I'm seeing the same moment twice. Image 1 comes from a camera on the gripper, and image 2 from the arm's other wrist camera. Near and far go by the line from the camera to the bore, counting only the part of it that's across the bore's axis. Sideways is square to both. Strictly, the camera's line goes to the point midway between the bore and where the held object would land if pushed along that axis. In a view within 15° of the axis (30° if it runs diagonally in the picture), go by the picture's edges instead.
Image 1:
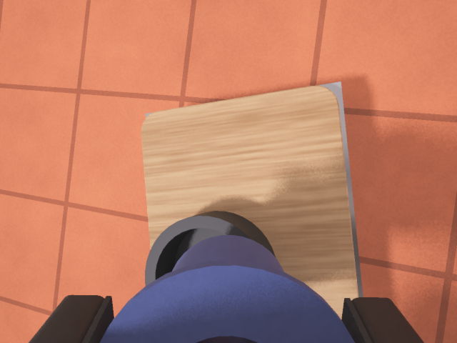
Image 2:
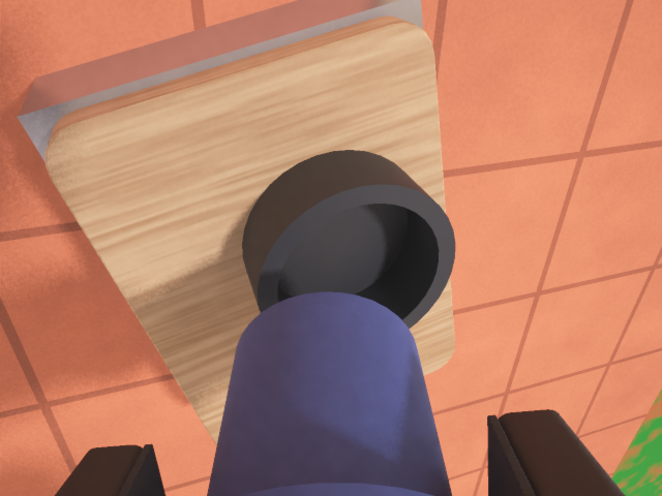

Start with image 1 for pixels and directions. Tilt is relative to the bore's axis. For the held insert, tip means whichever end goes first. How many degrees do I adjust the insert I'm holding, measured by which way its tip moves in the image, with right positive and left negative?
17°
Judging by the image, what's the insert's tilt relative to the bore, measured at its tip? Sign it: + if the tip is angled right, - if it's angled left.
-17°
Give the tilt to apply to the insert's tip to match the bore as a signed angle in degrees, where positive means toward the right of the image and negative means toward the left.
+17°
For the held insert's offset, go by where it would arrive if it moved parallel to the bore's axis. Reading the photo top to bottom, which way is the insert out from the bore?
Toward the top
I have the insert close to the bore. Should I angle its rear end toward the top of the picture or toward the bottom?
Top
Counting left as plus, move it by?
11 mm
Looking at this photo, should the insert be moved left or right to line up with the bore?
It should be moved left.
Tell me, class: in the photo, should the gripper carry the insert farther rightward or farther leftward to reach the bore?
It should carry it farther leftward.
